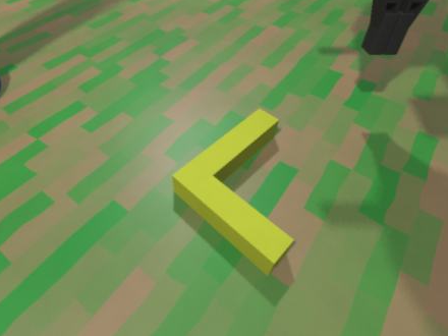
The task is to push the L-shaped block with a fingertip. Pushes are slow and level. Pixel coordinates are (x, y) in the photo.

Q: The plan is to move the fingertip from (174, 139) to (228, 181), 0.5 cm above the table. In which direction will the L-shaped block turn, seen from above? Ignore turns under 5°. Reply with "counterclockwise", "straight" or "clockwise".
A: straight

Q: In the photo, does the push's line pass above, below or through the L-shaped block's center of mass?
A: Through it

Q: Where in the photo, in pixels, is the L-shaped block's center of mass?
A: (232, 178)

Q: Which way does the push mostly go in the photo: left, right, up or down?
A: right
